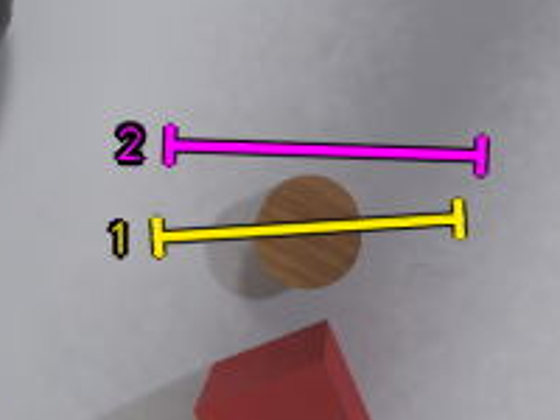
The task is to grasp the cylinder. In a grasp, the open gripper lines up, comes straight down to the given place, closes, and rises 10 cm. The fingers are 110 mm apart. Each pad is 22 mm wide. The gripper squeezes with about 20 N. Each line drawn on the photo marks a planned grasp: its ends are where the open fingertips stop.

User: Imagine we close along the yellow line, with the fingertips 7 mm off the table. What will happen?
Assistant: It's held firmly, and lifts cleanly.
